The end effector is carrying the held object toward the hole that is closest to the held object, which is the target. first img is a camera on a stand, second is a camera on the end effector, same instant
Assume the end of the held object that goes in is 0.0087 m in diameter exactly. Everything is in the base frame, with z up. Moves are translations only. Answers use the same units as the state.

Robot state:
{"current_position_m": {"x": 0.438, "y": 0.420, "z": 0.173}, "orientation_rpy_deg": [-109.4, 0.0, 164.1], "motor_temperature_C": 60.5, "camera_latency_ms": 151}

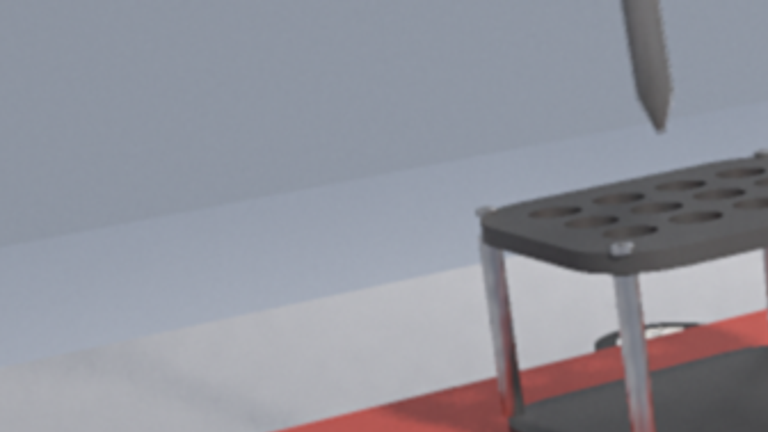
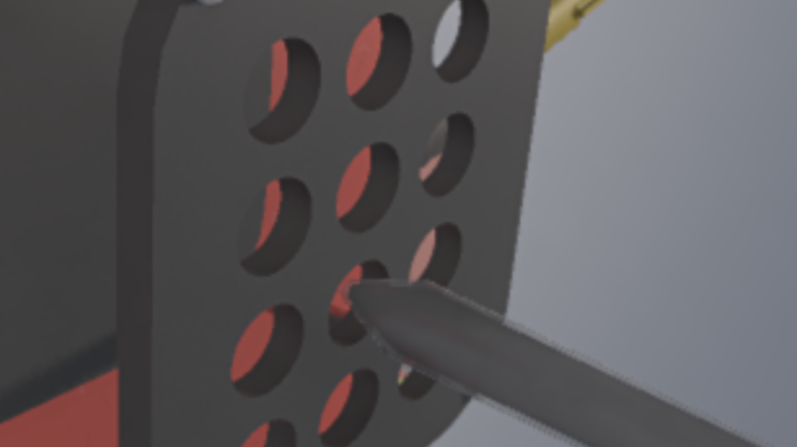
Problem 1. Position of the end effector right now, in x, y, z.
{"x": 0.438, "y": 0.420, "z": 0.173}
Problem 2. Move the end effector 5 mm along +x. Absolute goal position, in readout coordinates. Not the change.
{"x": 0.443, "y": 0.420, "z": 0.173}
